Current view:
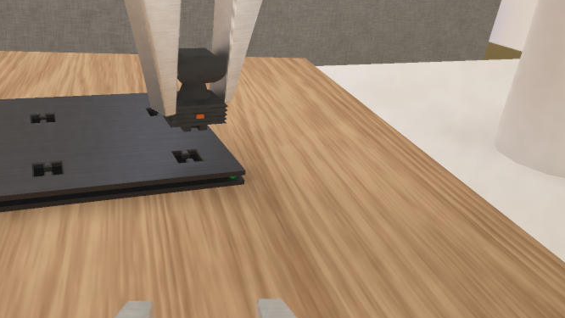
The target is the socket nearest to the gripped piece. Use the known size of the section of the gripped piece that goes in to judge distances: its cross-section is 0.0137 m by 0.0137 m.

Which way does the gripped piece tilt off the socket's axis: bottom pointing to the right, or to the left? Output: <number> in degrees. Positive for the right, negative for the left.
0
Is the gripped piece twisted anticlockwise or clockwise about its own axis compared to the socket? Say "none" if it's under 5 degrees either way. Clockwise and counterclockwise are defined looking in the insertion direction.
none
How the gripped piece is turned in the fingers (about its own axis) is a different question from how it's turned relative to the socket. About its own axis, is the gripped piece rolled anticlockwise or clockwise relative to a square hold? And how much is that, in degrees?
clockwise, 21 degrees
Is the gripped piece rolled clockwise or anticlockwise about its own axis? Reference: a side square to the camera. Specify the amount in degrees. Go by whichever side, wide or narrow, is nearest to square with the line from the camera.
anticlockwise, 19 degrees
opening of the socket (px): x=187, y=155
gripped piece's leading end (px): x=191, y=126
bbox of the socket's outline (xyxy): [173, 149, 202, 162]
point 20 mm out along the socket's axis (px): x=189, y=123
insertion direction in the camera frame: [-0.07, 0.90, 0.43]
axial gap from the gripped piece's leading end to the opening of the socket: 19 mm
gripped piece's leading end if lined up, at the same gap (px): x=189, y=125
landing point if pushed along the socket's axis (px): x=189, y=156
